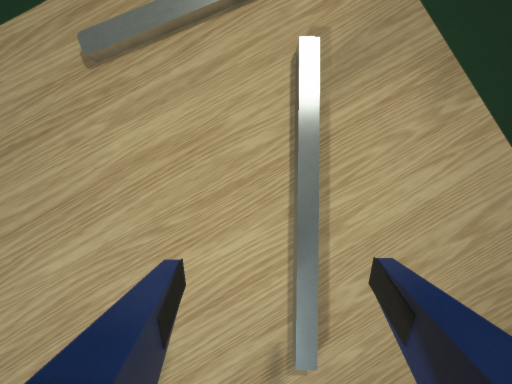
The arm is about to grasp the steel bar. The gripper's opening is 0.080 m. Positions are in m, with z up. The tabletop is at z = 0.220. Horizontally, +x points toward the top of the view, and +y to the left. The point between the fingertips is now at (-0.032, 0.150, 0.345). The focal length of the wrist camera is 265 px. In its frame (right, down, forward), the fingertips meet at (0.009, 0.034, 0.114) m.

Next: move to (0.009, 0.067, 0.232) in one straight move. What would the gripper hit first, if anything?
The steel bar
